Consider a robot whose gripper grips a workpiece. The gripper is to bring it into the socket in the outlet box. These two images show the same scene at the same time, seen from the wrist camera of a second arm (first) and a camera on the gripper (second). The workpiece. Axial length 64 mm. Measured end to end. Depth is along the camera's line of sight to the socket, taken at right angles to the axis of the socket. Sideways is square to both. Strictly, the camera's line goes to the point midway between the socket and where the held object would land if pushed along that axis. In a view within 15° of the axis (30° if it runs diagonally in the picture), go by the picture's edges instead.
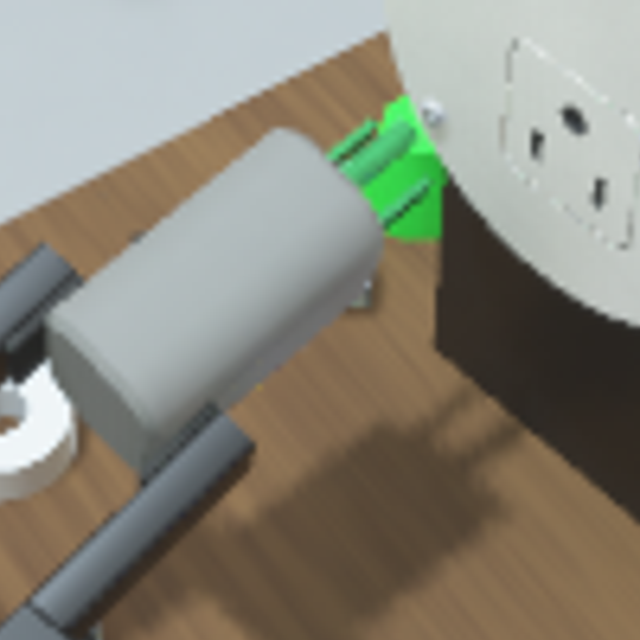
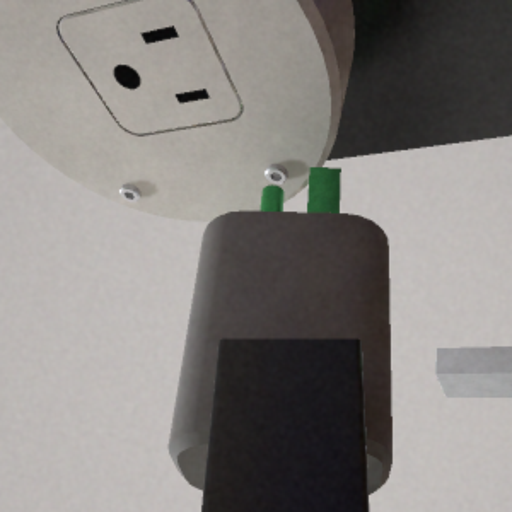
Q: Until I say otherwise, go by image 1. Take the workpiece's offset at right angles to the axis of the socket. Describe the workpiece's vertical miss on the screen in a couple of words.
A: Too far up
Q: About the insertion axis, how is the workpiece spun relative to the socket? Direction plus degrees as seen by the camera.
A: CW 17°
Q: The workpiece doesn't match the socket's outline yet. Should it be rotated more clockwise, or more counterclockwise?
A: It should be rotated more counterclockwise.
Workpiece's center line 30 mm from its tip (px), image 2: (292, 306)
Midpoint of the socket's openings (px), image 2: (153, 71)
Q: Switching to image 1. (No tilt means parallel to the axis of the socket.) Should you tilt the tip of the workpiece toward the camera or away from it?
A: away
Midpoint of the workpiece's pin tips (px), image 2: (301, 192)
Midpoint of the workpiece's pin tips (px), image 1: (404, 144)
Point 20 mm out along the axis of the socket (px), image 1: (474, 220)
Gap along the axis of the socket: 4.8 mm
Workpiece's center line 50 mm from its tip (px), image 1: (167, 342)
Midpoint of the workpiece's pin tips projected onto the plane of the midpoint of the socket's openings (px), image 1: (425, 128)
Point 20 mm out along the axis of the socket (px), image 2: (122, 146)
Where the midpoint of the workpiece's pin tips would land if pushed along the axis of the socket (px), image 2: (304, 175)
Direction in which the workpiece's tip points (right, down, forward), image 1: [0.72, -0.63, 0.29]
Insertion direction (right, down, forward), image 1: [0.72, -0.56, 0.40]
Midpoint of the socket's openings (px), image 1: (570, 146)
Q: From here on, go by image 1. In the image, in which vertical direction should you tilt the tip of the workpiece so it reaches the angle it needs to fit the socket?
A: Down
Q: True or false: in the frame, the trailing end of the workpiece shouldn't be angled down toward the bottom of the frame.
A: True
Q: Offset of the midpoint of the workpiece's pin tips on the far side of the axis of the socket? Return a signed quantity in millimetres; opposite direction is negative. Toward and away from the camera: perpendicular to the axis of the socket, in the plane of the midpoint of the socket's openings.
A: +32.4
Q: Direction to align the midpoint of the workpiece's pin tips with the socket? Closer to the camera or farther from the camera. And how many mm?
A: Closer, 32.4 mm
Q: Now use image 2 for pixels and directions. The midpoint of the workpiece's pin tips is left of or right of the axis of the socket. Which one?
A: Right
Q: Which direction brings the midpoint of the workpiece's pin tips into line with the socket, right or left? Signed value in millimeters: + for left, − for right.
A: +34.3
